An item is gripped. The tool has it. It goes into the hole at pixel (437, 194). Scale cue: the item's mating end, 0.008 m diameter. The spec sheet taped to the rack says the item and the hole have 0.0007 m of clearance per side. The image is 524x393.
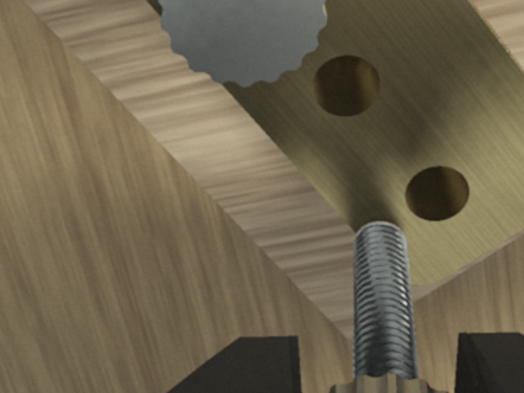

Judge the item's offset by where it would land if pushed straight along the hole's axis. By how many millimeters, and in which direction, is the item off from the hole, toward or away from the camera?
5 mm away from the camera
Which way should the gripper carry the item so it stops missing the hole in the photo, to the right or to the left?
It should carry it to the right.
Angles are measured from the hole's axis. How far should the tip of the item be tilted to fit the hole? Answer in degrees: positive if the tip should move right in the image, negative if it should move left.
-7°
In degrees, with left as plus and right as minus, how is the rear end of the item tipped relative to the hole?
+7°
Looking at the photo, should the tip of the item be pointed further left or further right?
It should be pointed further left.
